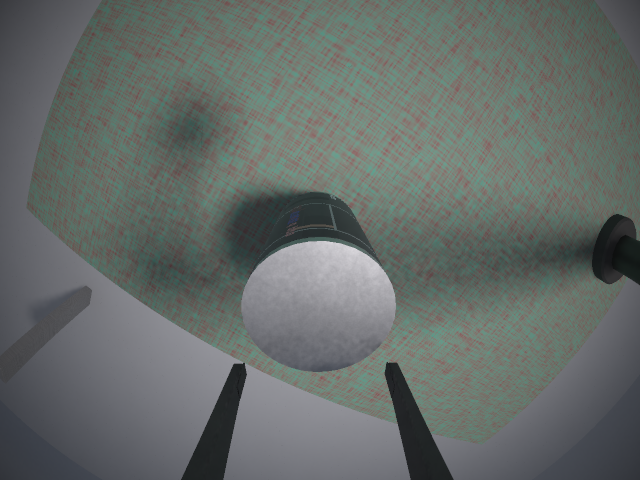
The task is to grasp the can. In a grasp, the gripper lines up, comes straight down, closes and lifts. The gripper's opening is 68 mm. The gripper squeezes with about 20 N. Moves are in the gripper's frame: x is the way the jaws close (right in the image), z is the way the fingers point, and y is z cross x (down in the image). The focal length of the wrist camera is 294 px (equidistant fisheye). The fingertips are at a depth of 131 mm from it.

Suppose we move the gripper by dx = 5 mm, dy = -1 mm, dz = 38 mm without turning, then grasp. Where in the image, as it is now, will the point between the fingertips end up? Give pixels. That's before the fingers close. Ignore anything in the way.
(324, 324)

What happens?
It slips out as the fingers close.
